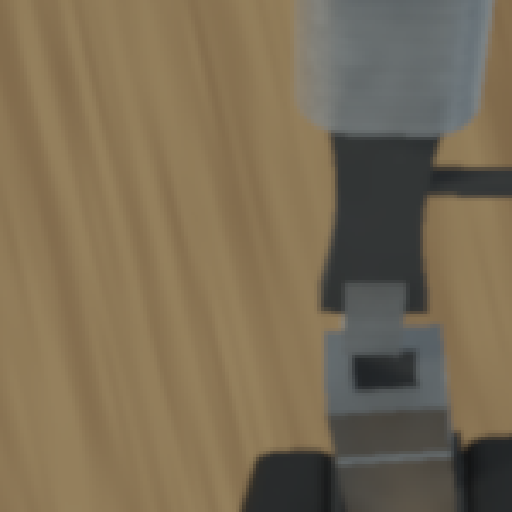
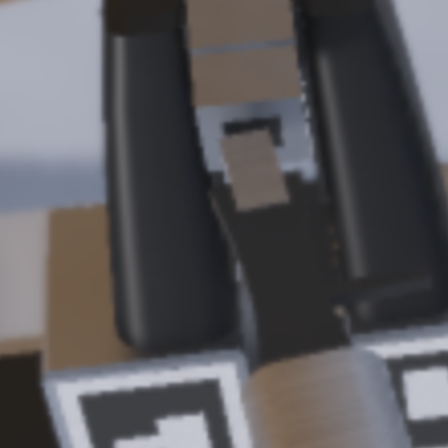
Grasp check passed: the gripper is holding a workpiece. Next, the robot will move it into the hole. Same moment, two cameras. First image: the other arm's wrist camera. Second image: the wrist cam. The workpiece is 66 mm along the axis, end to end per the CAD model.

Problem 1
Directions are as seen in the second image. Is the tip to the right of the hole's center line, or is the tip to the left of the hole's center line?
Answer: left
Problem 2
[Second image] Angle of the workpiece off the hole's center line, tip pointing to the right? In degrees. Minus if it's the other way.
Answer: -7.3
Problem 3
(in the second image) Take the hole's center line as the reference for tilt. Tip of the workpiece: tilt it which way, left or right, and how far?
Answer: 7.3° to the right
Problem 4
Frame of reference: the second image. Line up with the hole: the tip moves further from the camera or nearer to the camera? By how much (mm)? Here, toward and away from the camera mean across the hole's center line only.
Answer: further, 0.9 mm
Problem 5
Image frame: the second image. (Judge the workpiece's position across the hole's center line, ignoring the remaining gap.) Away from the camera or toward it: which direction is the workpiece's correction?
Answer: Away from the camera.
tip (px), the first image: x=371, y=340
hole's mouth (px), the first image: x=384, y=369
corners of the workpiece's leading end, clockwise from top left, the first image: x=341, y=325, x=399, y=325, x=400, y=356, x=342, y=356
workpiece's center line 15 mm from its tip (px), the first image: x=380, y=192
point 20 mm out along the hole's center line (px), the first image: x=353, y=171
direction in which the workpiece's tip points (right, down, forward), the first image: [-0.15, 0.52, 0.84]
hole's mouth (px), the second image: x=254, y=134
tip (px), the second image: x=245, y=144
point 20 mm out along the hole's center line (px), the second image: x=274, y=338
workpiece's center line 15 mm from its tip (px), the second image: x=287, y=293
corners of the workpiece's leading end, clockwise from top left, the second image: x=217, y=137, x=268, y=127, x=272, y=151, x=222, y=161
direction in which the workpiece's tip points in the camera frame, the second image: [-0.31, -0.78, 0.55]
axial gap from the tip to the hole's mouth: 1.9 mm
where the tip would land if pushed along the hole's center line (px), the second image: x=243, y=126
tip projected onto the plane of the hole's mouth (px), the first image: x=373, y=357
